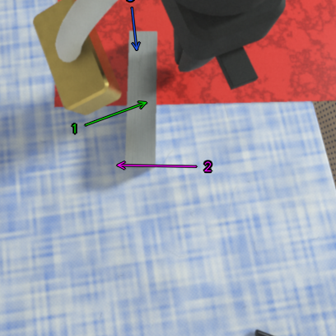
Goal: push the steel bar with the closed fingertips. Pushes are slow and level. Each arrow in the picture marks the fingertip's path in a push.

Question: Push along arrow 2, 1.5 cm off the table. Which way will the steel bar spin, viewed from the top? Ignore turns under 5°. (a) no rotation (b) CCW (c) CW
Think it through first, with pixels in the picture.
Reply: The push goes from [196, 166] to [117, 165].
In the picture, it goes mostly left.
The center of mass is at [141, 99].
The push's line passes below the center of mass.
Pushing left, below the center of mass, turns it clockwise.
Answer: c
